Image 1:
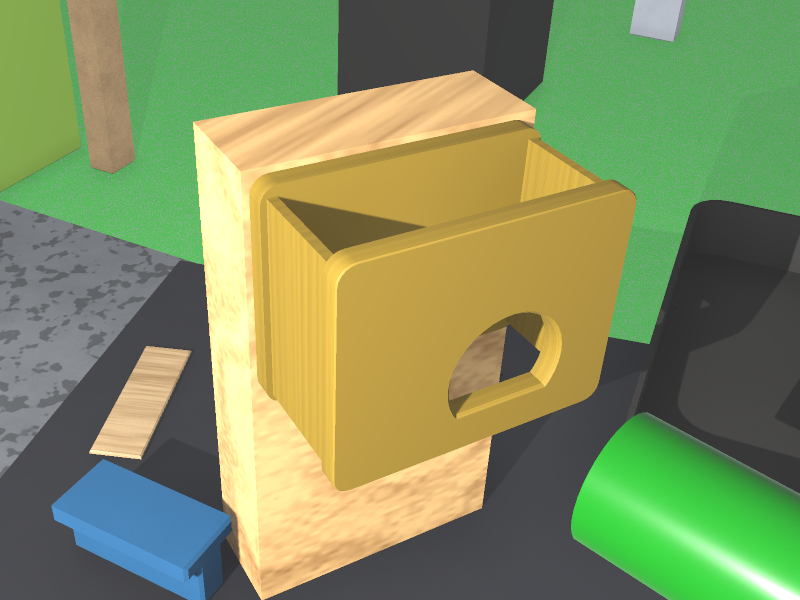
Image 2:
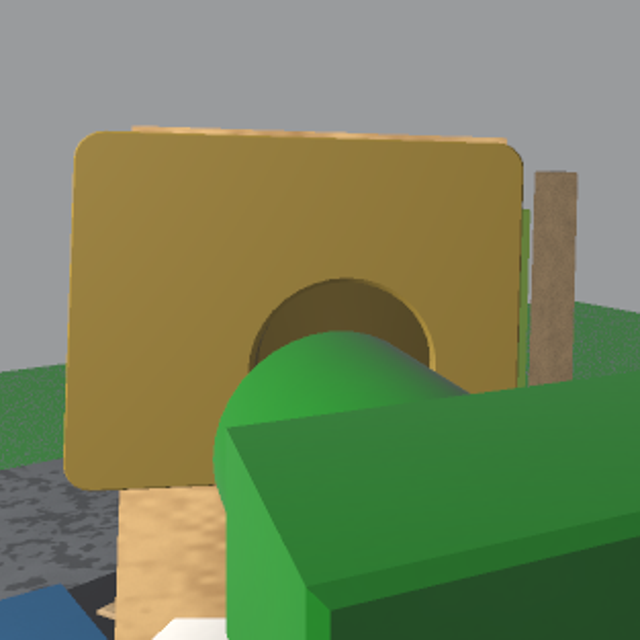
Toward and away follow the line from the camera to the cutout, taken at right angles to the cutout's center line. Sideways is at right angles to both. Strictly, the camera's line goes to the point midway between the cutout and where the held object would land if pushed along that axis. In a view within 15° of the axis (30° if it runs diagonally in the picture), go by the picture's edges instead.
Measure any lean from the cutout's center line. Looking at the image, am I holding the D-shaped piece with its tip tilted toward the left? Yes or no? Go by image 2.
Yes

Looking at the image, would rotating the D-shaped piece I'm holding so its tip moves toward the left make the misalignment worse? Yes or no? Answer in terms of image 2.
Yes

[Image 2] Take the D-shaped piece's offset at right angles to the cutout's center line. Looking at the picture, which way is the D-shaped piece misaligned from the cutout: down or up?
Down

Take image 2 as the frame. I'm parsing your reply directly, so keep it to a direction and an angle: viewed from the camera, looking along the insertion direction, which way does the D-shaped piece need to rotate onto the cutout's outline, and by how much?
clockwise 2°
